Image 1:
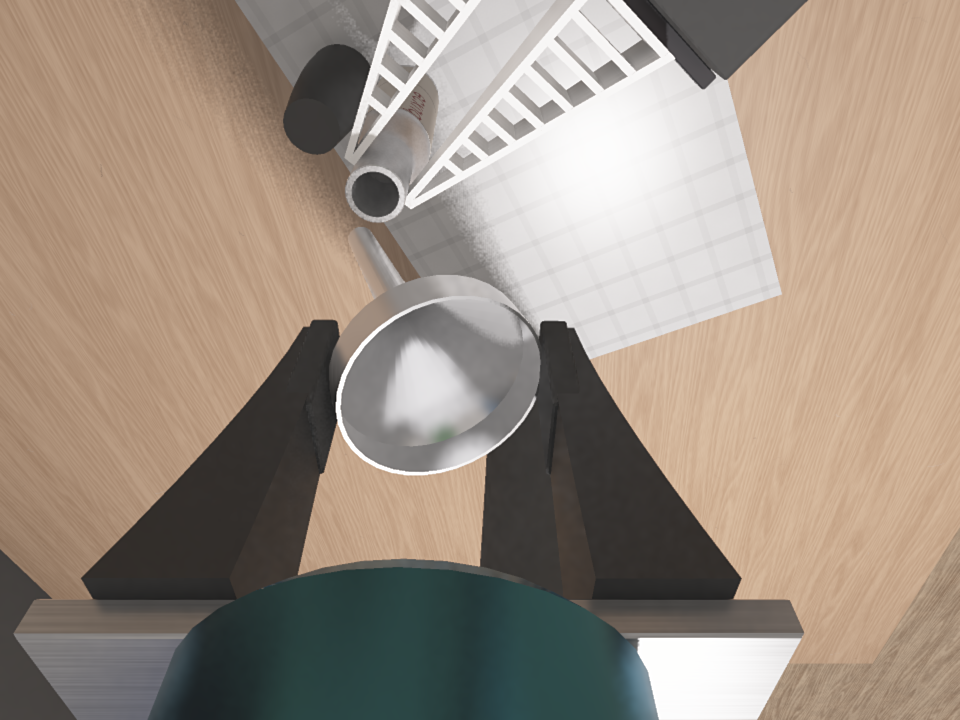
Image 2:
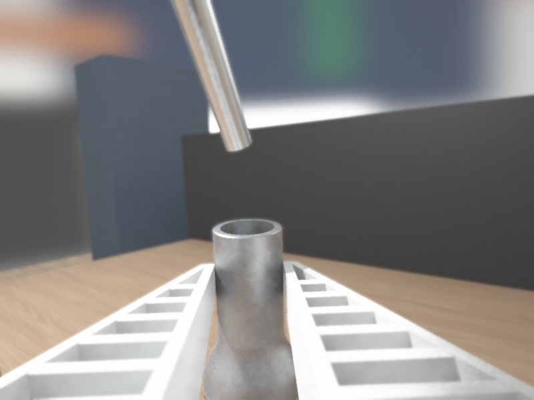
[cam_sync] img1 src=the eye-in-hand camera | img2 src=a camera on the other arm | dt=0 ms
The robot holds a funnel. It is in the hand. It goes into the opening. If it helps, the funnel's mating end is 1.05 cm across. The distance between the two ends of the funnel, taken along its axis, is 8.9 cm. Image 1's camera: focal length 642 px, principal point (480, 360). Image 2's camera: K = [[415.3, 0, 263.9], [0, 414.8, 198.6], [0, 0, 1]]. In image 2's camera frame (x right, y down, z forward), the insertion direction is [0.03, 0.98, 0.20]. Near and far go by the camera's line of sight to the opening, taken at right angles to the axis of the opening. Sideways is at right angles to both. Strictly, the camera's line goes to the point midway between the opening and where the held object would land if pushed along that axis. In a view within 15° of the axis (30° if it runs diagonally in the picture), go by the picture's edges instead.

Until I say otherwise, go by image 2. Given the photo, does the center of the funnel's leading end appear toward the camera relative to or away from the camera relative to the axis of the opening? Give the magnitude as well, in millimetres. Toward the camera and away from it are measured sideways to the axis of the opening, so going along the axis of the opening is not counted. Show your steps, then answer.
Image 2: tip at (239, 145), opening at (247, 227)
Image 1: tip at (360, 238), opening at (375, 194)
Let g be the gap along the axis, d the offset away from image 2's camera, and s the offset to the right in image 2
s ≈ -1.6 mm
In image 2 it looks 25.8 mm out along the axis: 0.96 g + 0.27 d = 25.8
In image 1 it looks 15.2 mm out along the axis: 0.39 g + 0.88 d - 0.26 s = 15.2
Solving: g = 25.3 mm, d = 5.6 mm
Answer: 5.6 mm away
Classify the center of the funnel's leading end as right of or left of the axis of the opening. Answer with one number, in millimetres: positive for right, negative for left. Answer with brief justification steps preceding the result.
Tip at (239, 145), opening at (247, 227)
Gap along the axis ≈ 25.2 mm
Pushed straight in, it lands at (242, 222)
Its miss has a component of 5.0 px left
Scale that way ≈ 3.11 px/mm
Offset = 5.0 / 3.11 = 1.6 mm
Answer: -1.6
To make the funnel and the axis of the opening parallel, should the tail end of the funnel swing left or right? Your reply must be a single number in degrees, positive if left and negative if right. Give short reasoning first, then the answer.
Tip at (239, 145)
30 mm back along its center line: (207, 49)
If it were straight, that would be at (235, 45)
The difference has a component of 27.3 px left
At about 3.42 px/mm, that's 27.3 / 3.42 = 8.0 mm
Its tail end leans asin(8.0 / 30) = 15° that way, so its tip points right
Answer: -15
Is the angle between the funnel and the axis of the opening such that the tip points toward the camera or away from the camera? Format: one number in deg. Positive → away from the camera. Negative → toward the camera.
14
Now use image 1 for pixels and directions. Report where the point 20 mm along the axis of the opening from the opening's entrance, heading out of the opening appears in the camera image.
(367, 217)
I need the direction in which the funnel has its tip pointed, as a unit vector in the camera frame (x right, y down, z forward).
[-0.36, -0.54, 0.76]
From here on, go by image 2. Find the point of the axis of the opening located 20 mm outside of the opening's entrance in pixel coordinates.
(245, 164)
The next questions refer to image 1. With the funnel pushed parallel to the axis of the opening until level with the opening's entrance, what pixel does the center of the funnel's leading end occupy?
(370, 208)
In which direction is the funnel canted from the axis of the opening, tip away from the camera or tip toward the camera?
Away
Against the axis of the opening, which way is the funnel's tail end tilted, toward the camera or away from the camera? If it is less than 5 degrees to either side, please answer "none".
Toward
